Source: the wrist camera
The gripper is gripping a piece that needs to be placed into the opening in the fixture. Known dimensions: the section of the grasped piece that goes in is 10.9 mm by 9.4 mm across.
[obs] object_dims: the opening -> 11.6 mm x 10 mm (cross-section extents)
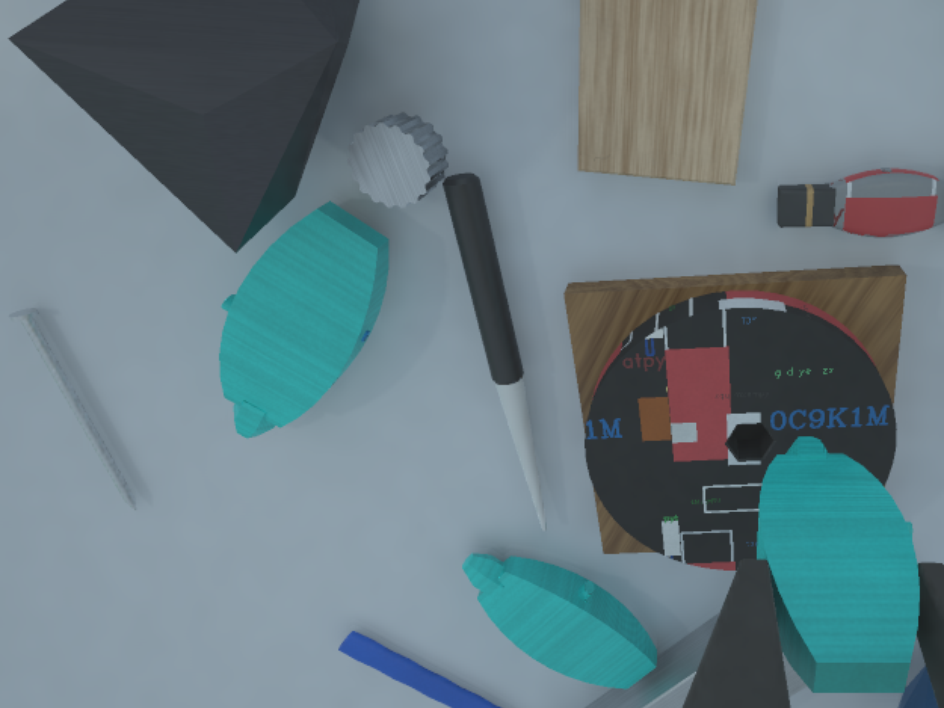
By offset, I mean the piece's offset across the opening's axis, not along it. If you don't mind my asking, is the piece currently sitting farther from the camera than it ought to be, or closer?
closer
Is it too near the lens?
Yes
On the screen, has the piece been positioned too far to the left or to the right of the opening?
It has been positioned too far to the right.
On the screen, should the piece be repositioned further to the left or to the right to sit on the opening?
It should be repositioned further to the left.
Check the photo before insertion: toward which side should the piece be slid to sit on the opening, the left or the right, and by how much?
The left, 12.6 mm
